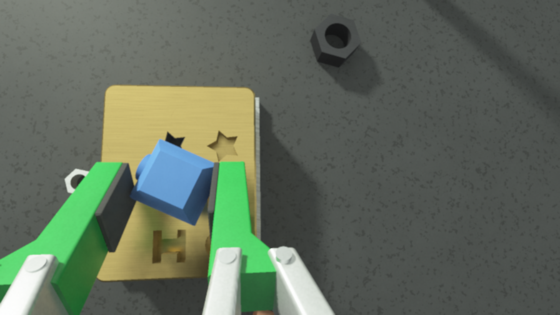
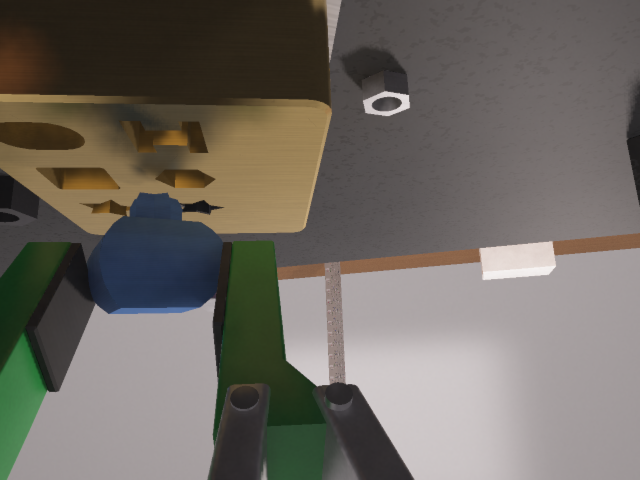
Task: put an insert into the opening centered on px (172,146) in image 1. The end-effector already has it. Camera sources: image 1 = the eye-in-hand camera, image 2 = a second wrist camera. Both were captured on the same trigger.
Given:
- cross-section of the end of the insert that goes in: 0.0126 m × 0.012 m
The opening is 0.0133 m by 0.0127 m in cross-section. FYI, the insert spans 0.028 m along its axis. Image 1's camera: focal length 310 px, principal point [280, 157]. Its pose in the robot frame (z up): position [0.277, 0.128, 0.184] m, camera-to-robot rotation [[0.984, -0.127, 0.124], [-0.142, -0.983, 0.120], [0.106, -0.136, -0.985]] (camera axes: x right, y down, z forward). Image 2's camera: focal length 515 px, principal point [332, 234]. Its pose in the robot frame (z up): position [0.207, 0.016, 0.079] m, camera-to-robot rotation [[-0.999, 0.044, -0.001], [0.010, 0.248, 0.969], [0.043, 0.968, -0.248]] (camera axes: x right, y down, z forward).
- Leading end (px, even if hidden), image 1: [186, 185]
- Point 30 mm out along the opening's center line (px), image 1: [153, 132]
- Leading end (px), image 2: [155, 197]
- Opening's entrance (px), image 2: [198, 207]
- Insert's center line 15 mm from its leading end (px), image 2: [154, 256]
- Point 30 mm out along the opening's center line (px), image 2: [196, 311]
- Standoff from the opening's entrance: 3.3 mm
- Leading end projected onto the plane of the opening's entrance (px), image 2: [156, 184]
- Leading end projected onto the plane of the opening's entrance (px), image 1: [188, 186]
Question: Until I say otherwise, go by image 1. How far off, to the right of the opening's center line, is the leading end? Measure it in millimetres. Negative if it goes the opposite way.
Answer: 8.2
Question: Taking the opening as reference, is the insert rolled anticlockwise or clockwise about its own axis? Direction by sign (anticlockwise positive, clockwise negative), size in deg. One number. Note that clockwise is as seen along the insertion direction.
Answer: -25
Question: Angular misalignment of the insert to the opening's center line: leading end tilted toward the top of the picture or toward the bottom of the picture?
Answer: Down
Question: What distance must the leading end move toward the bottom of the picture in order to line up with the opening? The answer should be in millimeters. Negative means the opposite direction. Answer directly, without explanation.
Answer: -19.1
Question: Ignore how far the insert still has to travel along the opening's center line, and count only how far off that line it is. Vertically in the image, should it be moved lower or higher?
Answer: Higher
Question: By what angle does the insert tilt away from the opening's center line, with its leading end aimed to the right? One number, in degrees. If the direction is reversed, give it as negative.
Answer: 1
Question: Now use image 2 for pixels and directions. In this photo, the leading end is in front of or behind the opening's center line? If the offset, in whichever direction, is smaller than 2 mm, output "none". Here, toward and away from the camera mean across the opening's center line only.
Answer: In front
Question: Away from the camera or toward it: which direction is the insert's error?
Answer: Toward the camera.
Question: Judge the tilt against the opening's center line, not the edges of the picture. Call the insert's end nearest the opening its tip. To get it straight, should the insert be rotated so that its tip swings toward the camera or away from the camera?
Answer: Away from the camera
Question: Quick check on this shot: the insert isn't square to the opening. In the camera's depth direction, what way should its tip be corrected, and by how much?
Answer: Away from the camera, 2°
